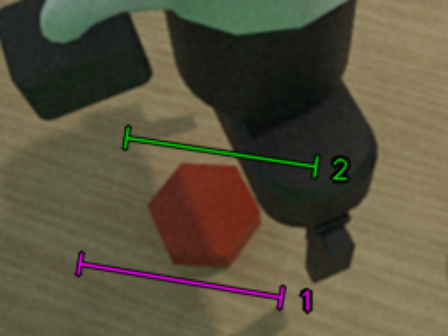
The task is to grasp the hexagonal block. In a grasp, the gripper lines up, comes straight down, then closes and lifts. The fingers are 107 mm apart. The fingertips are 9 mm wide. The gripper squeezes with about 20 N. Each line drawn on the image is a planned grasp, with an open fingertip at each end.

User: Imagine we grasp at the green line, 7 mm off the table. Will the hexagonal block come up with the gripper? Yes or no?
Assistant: No
